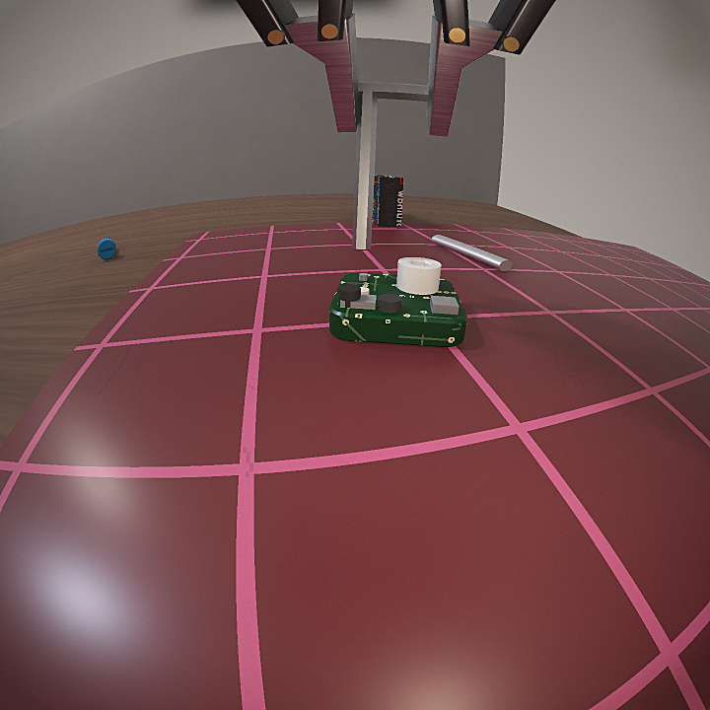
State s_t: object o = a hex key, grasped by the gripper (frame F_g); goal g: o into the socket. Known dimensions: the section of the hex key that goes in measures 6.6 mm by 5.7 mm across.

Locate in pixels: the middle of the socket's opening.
(419, 262)
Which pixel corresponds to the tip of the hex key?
(361, 250)
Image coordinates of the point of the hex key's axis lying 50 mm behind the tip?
(367, 110)
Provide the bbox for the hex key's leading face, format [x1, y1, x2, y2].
[352, 249, 370, 250]
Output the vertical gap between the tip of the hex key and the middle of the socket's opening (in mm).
2.6 mm
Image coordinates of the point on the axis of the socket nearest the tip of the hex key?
(420, 255)
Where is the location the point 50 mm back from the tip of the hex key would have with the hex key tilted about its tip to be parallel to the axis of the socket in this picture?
(364, 104)
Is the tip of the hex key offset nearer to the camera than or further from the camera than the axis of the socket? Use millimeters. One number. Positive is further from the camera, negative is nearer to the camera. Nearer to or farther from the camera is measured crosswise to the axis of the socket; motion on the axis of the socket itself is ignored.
+2.6
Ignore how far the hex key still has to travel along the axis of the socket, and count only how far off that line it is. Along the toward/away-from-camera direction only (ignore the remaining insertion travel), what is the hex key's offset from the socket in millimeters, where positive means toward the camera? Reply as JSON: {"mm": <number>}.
{"mm": -2.6}
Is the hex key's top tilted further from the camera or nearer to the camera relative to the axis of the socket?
Further
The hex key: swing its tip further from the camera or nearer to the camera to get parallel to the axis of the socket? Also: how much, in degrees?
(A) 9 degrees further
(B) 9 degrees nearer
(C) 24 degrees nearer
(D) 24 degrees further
A
